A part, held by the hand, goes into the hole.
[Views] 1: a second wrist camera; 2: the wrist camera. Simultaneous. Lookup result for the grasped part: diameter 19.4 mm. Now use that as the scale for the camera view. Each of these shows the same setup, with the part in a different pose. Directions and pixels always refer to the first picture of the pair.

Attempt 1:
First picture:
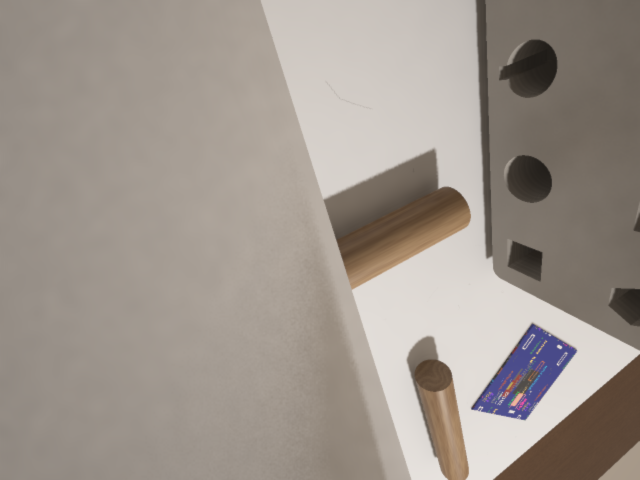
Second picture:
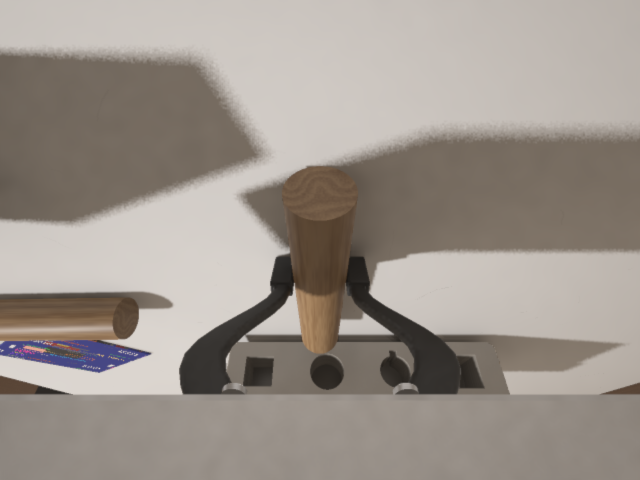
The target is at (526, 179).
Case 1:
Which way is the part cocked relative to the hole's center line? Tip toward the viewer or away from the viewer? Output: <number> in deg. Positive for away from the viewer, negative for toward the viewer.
0
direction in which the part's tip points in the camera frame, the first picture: [0.87, -0.43, 0.22]

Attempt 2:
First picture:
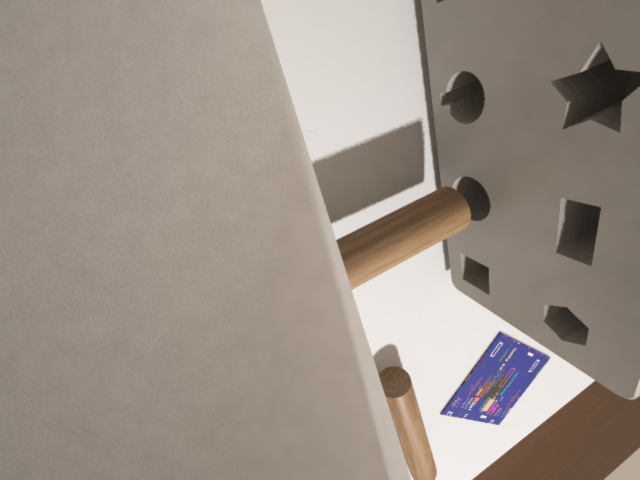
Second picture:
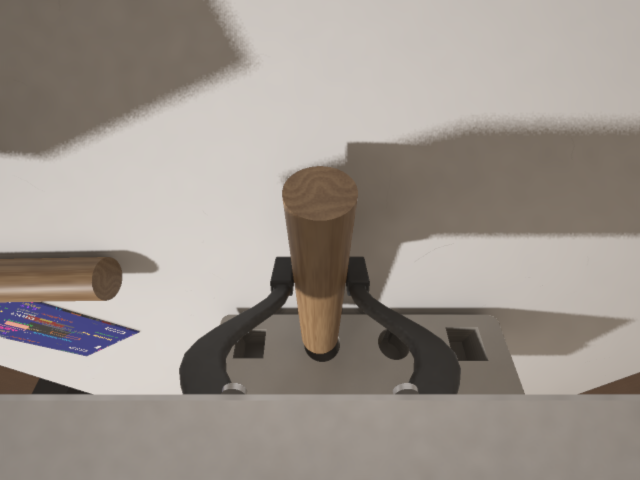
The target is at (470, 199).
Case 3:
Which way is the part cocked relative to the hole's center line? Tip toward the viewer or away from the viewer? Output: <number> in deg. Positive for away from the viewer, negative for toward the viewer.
1
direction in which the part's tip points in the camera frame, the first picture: [0.87, -0.43, 0.22]

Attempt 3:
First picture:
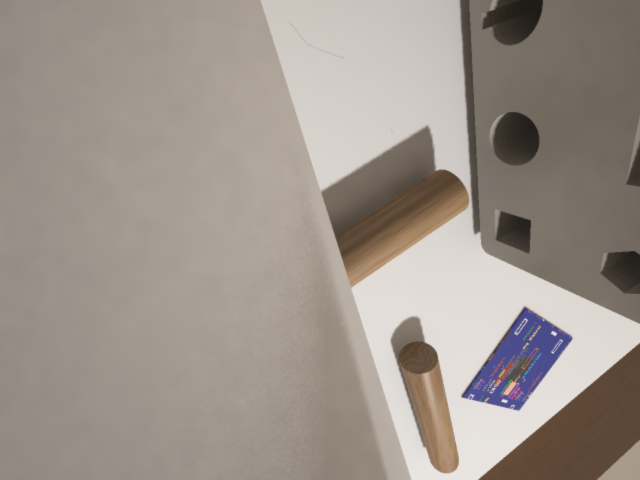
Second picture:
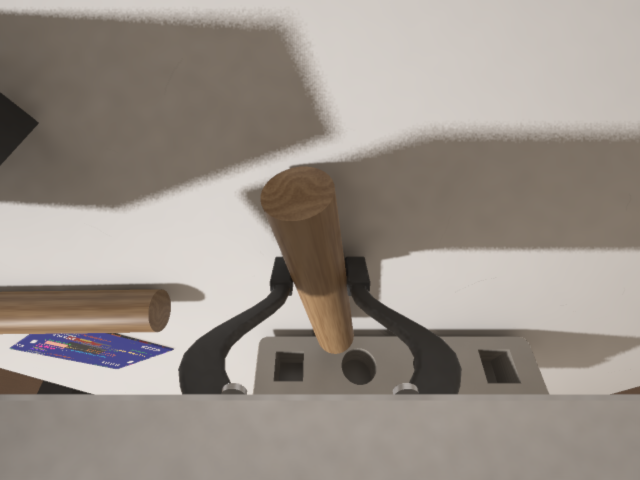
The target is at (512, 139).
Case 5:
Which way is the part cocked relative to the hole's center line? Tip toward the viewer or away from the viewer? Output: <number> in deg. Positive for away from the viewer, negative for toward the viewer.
-4
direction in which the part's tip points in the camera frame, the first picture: [0.83, -0.53, 0.16]

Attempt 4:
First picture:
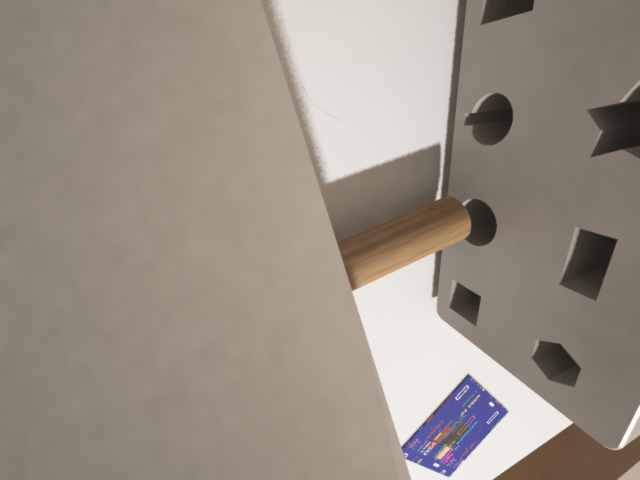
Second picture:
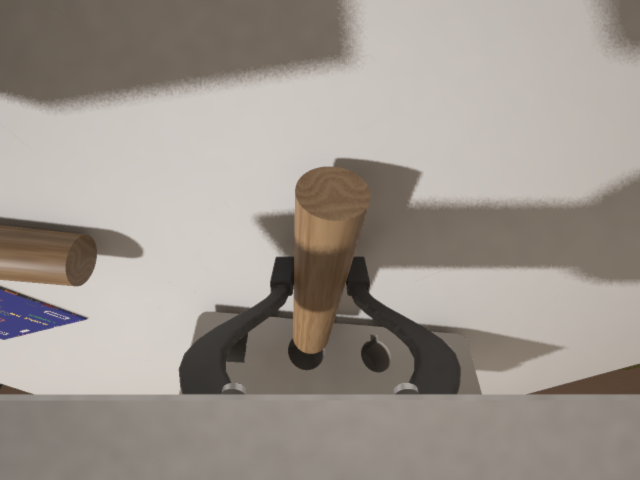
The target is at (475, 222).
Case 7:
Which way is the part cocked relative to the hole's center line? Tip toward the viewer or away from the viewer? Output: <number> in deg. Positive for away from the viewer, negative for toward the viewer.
-5
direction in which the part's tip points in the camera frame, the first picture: [0.89, -0.37, 0.26]

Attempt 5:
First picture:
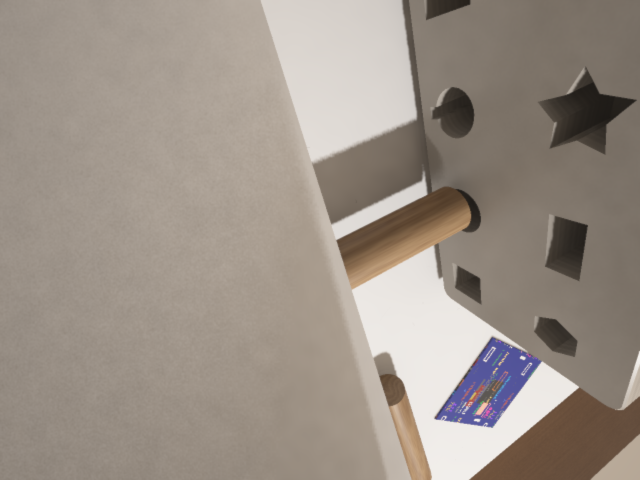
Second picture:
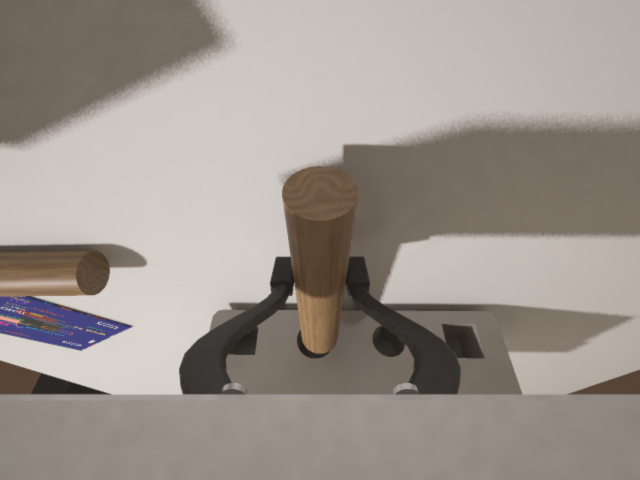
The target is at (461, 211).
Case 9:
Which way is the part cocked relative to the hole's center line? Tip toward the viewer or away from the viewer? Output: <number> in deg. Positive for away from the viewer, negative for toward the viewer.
0
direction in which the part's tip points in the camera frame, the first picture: [0.87, -0.43, 0.22]

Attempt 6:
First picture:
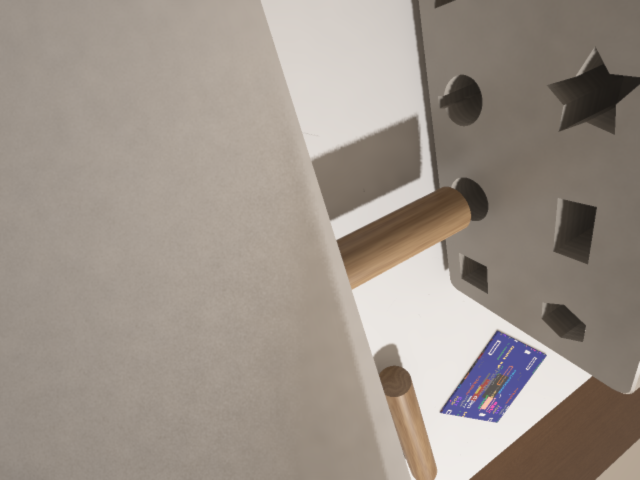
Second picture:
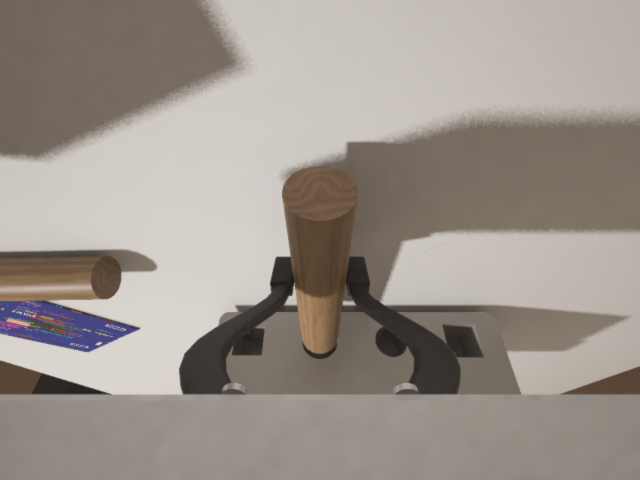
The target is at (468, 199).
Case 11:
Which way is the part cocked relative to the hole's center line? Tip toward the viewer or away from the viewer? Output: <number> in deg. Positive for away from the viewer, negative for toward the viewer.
0
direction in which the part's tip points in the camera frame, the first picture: [0.87, -0.43, 0.22]
